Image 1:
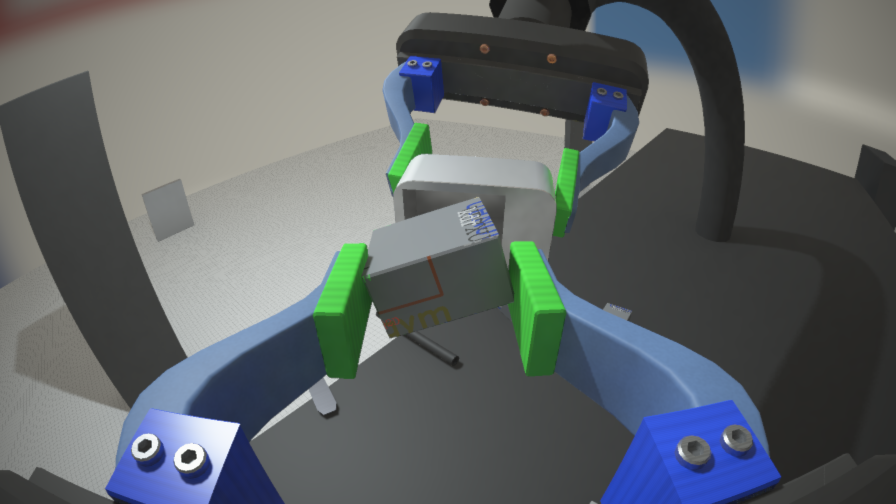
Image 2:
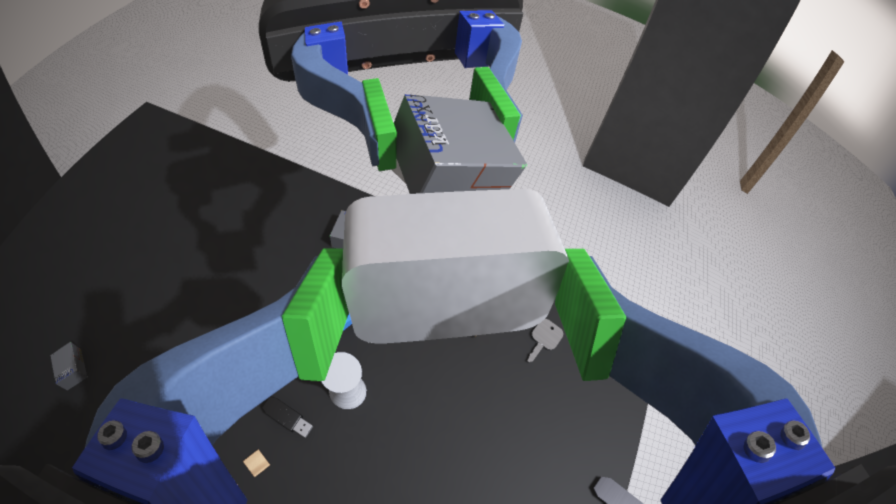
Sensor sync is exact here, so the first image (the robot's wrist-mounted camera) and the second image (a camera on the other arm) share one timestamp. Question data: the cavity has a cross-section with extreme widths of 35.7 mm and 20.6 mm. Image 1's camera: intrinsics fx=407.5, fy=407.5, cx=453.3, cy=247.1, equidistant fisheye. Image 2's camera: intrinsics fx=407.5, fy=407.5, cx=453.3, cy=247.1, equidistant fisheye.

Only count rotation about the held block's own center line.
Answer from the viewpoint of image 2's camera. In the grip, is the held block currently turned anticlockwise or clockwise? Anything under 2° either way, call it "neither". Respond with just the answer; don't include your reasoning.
clockwise
